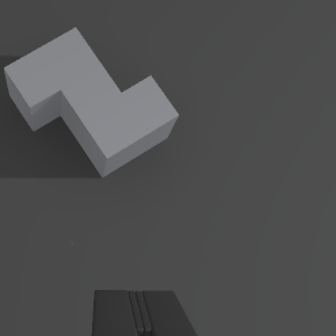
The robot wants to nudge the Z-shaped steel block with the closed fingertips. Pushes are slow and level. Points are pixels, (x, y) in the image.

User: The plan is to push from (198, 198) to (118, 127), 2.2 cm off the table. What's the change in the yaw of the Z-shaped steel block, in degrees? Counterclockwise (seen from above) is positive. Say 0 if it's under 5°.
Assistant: 0
